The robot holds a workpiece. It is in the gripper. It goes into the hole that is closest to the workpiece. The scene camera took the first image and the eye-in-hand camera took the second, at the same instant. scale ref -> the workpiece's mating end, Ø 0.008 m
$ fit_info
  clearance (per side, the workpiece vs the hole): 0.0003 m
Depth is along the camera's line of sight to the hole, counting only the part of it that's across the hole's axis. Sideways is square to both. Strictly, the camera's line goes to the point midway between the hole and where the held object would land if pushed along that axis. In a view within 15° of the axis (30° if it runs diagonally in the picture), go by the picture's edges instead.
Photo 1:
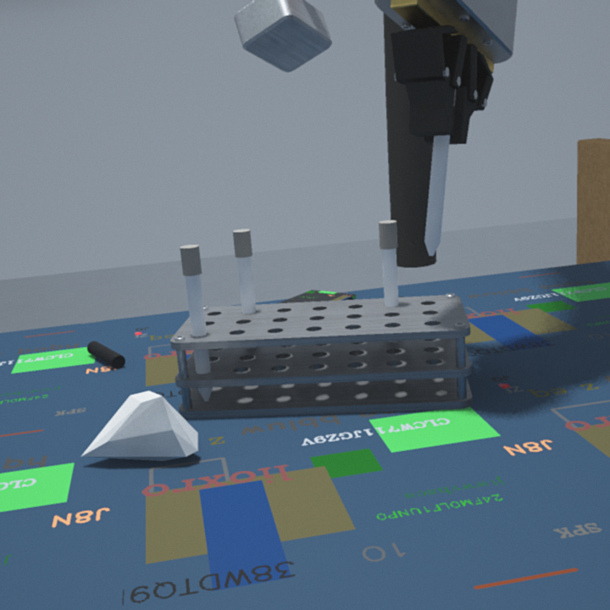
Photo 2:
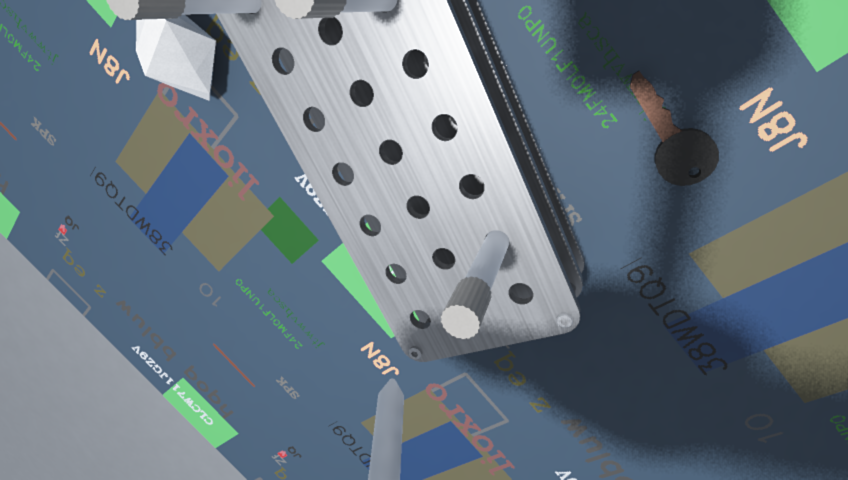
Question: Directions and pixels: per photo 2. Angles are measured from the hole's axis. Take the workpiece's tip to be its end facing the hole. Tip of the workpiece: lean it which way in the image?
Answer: Right
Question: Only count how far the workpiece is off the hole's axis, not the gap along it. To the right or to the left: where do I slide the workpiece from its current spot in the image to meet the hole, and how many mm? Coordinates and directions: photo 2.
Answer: To the left, 2.4 mm
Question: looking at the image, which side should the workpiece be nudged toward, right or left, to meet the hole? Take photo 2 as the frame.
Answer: left
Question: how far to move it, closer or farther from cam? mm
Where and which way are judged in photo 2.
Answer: farther, 1.6 mm
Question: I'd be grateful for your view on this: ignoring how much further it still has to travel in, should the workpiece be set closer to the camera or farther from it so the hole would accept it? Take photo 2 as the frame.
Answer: farther
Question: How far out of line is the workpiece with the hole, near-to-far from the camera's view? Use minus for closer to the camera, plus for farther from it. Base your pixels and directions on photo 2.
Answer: -1.6 mm
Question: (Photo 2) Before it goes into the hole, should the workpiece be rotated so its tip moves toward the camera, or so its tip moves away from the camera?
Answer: It should be rotated so its tip moves toward the camera.
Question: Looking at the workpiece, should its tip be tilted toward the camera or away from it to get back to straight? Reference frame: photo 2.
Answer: toward
